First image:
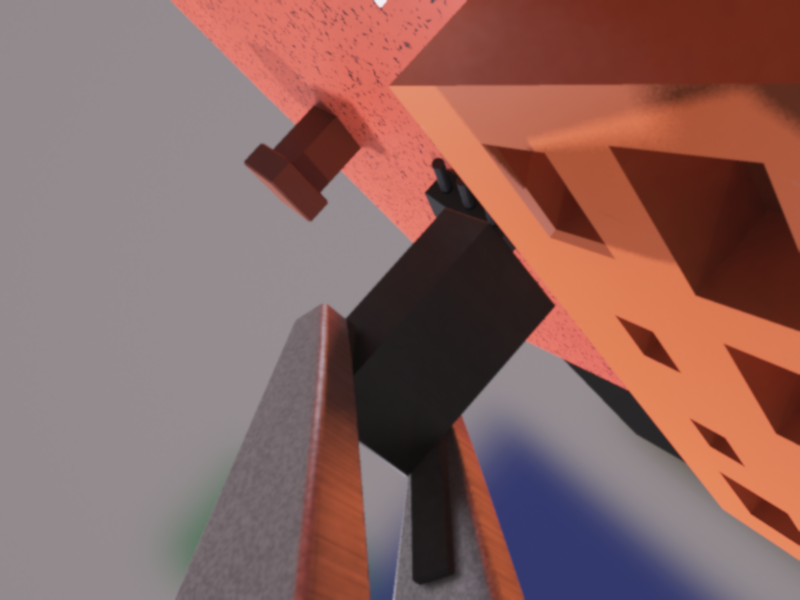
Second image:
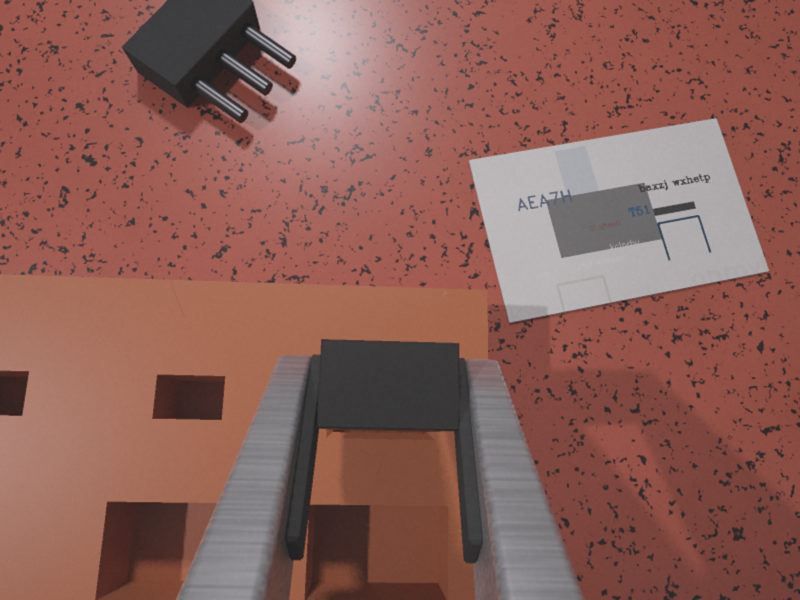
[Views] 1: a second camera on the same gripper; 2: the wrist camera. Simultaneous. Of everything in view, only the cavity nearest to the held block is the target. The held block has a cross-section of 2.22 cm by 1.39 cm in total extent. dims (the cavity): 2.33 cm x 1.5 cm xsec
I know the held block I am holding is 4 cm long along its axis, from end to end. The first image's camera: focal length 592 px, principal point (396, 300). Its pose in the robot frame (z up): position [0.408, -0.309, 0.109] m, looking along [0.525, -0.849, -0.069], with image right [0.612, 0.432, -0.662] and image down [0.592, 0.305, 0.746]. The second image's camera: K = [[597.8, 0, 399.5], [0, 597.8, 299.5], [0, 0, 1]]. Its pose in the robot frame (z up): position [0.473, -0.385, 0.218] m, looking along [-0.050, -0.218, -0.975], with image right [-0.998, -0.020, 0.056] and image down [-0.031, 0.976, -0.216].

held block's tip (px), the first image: (501, 256)
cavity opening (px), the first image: (547, 201)
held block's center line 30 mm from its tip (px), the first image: (388, 384)
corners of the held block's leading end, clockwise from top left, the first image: (445, 206), (490, 222), (556, 305), (509, 283)
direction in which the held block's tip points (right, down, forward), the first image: [0.66, -0.74, 0.07]
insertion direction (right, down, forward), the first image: [0.66, -0.75, 0.07]
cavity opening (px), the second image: (381, 401)
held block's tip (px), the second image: (382, 398)
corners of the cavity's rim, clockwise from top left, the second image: (335, 369), (429, 371), (429, 434), (332, 432)
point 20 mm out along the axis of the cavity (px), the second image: (384, 396)
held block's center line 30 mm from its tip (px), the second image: (387, 389)
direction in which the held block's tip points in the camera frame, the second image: [-0.06, 0.22, 0.97]
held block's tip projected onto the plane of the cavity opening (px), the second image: (380, 401)
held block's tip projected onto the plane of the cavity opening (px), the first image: (548, 202)

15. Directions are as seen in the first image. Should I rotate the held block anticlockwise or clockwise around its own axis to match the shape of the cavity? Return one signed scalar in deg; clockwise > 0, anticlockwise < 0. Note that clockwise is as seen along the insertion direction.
0

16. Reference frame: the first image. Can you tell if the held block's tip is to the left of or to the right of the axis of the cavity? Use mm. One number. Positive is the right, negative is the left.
+0.2

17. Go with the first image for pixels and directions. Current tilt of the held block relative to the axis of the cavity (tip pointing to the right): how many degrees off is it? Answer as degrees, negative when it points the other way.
0
